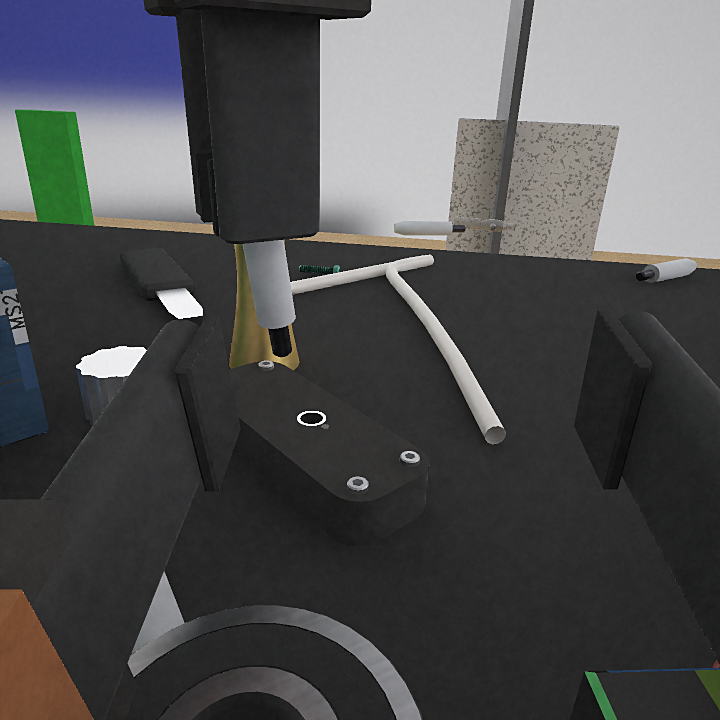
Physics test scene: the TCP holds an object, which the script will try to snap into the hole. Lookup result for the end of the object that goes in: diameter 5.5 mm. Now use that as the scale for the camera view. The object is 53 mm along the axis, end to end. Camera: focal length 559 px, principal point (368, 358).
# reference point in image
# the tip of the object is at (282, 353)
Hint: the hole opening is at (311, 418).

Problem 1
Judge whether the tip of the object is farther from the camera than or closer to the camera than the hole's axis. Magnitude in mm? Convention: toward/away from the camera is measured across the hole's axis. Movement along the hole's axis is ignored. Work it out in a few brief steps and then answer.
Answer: Tip at (282, 353), hole at (311, 418)
Gap along the axis ≈ 10.4 mm
Pushed straight in, it lands at (283, 386)
Its miss has a component of 32.5 px farther from the camera
Scale that way ≈ 1.78 px/mm
Offset = 32.5 / 1.78 = 18.3 mm
Final answer: Farther, 18.3 mm
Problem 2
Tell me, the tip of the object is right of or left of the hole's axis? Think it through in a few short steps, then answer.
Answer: Tip at (282, 353), hole at (311, 418)
Gap along the axis ≈ 10.4 mm
Pushed straight in, it lands at (283, 386)
Its miss has a component of 27.5 px left
Scale that way ≈ 3.67 px/mm
Offset = 27.5 / 3.67 = 7.5 mm
Final answer: Left
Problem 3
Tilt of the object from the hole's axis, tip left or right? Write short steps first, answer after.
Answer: Tip at (282, 353)
30 mm back along its center line: (265, 253)
If it were straight, that would be at (280, 247)
The difference has a component of 14.6 px left
At about 3.98 px/mm, that's 14.6 / 3.98 = 3.7 mm
Its upper end leans asin(3.7 / 30) = 7° that way, so its tip points right
Final answer: Right
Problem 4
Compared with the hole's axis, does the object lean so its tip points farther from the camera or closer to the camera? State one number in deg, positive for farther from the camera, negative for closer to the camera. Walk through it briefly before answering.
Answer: If it were straight, the object would be seen about 66° from end-on
It's seen about 58° from end-on
Its upper end leans 66 - 58 = 8° closer to the camera, so its tip points farther from the camera
Final answer: 8
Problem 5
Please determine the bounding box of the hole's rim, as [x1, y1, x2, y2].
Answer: [300, 412, 323, 424]
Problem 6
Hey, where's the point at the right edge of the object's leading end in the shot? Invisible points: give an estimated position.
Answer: (289, 352)
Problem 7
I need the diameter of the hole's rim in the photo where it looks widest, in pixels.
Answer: 23 px
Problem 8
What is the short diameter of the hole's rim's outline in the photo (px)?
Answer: 12 px
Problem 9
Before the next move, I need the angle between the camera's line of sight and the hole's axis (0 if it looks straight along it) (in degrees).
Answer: 59°
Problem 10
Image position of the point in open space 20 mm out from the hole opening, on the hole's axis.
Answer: (311, 348)
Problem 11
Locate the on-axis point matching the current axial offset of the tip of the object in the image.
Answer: (311, 382)
